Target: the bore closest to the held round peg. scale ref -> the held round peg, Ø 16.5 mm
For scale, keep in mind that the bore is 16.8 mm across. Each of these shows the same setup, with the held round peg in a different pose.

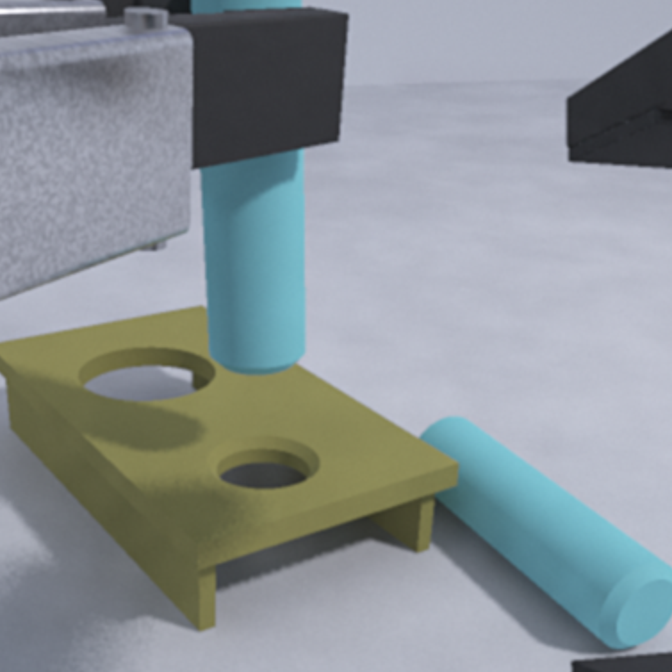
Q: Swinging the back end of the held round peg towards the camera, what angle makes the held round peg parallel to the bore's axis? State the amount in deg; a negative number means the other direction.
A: 1.5
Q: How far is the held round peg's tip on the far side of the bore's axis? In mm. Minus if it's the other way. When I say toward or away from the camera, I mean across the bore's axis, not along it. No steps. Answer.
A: 1.4
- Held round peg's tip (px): x=257, y=361

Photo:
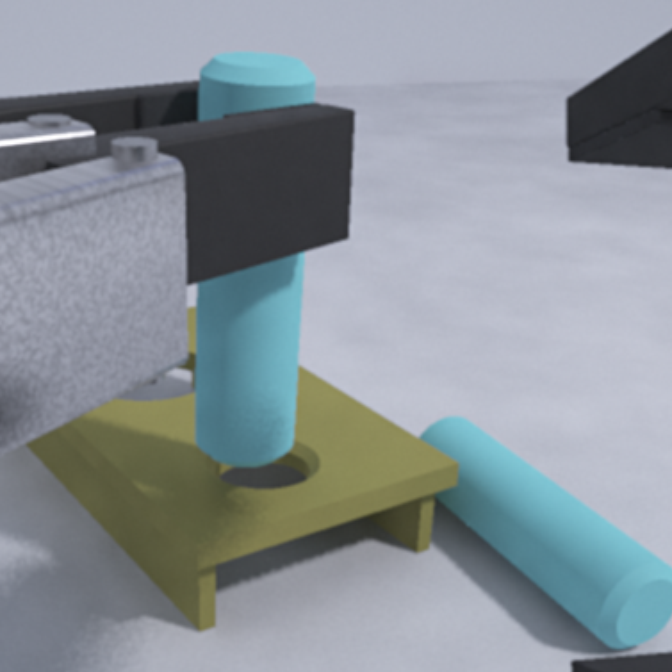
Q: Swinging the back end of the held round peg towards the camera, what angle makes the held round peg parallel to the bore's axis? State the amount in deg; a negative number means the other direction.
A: -1.9
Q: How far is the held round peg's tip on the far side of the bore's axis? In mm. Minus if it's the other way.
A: -8.3
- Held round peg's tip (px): x=243, y=448

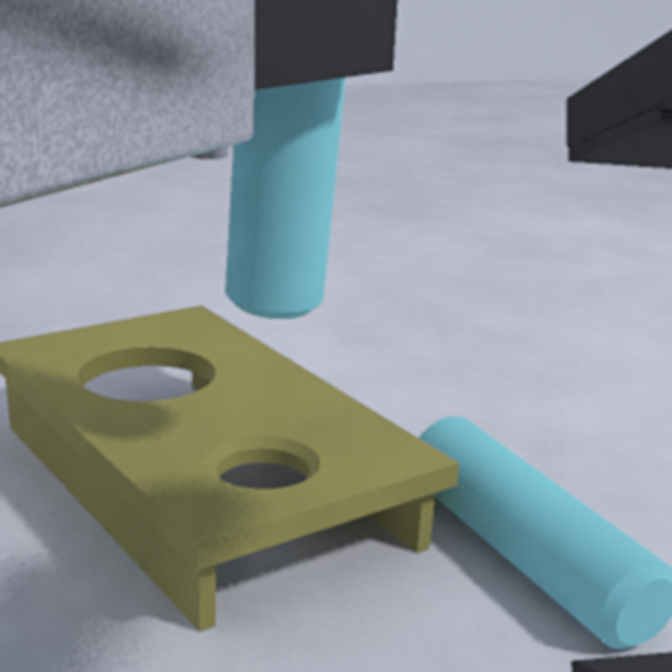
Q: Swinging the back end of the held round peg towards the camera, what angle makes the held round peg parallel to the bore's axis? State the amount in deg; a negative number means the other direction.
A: -0.6
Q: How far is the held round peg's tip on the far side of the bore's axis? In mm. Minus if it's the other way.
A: 1.4
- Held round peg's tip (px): x=273, y=305

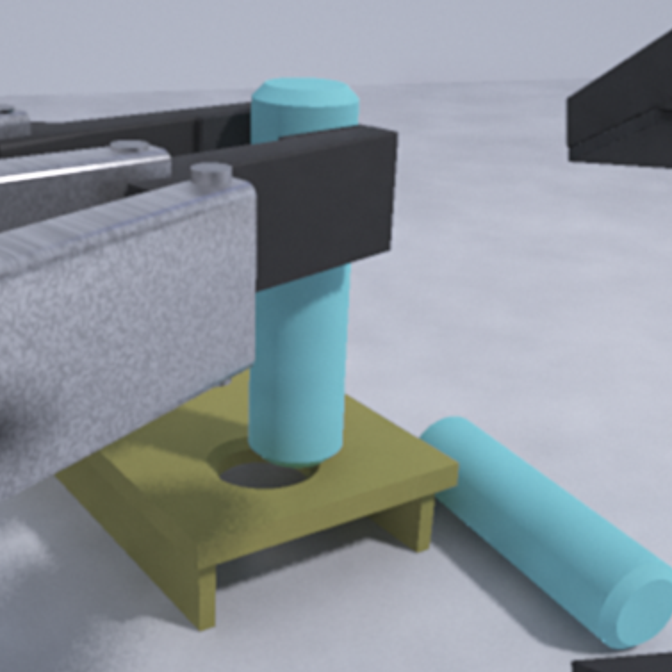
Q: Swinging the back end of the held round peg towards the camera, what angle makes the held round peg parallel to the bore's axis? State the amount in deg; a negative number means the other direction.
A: 0.0
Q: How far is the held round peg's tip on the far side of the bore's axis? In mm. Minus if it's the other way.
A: 0.2
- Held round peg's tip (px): x=295, y=451

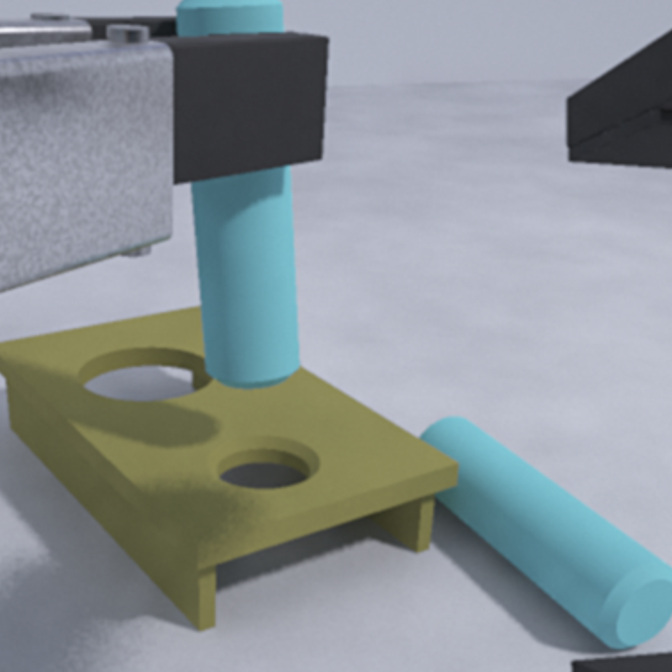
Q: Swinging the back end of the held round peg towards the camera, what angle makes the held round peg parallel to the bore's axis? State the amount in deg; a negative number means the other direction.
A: 3.9
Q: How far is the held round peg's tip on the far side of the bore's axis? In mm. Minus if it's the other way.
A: 4.7
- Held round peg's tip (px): x=253, y=376
